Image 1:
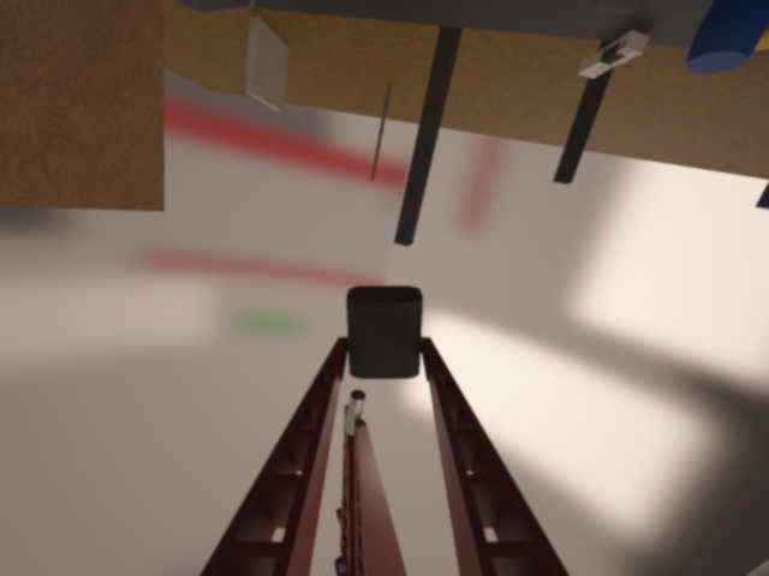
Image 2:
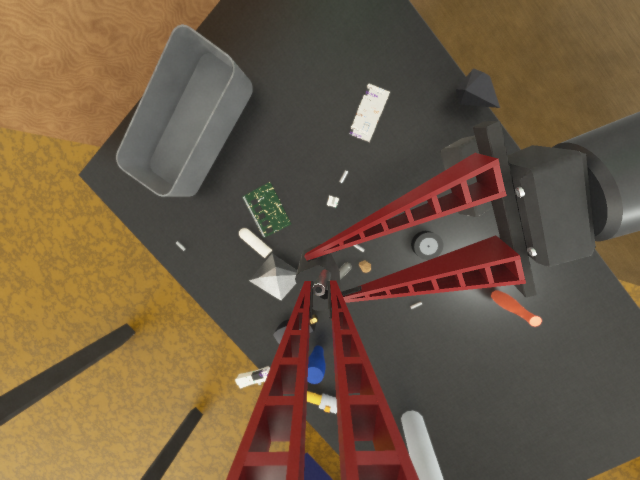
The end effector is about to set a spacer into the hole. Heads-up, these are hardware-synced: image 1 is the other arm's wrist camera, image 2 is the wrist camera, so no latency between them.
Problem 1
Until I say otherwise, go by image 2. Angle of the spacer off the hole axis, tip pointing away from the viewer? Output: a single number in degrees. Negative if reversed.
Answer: 7
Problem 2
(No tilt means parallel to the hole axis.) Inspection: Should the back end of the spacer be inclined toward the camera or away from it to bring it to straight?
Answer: The back end should be inclined 7° away from the camera.
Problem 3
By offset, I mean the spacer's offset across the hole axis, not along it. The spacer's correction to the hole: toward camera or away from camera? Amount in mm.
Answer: Away from camera, 19.0 mm.
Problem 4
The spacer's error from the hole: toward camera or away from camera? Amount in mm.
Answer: Toward camera, 19.0 mm.
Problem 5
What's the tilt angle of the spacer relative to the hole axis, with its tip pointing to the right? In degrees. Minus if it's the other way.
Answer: 8
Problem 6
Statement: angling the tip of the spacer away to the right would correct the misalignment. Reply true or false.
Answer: false
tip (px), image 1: x=358, y=394
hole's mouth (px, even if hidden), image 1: x=395, y=367
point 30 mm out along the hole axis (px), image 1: x=395, y=420
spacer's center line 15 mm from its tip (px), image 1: x=353, y=420
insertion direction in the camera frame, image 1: [0.00, -0.95, -0.32]
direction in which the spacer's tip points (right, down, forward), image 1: [0.17, -0.91, -0.38]
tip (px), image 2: x=325, y=275
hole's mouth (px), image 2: x=324, y=294
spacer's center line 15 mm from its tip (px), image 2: x=320, y=285
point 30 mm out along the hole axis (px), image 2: x=322, y=325
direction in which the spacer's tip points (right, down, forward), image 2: [0.18, -0.26, 0.95]
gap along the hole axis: 8.1 mm
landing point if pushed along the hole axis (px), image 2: x=325, y=268
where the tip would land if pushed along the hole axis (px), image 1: x=357, y=379
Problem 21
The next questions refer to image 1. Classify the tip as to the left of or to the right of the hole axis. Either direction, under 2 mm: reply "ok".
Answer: left
